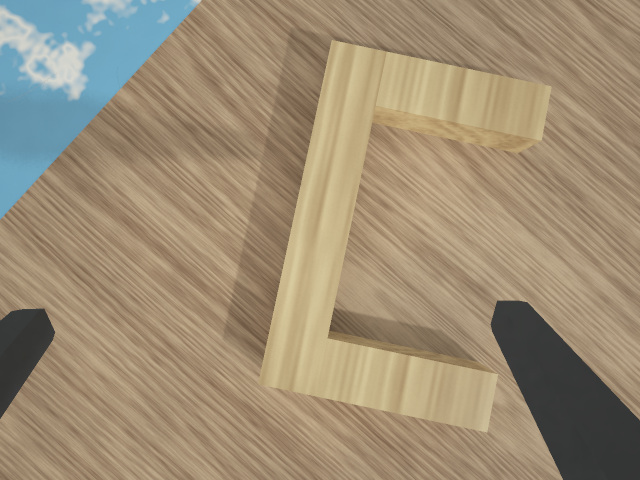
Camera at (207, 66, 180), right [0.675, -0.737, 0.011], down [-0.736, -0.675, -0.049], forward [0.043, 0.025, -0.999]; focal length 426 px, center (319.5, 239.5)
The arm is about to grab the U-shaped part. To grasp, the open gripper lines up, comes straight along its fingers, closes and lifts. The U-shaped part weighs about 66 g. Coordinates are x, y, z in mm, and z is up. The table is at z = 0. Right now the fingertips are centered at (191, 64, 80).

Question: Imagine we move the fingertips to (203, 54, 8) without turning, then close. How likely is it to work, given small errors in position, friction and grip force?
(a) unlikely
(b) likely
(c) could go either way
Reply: b
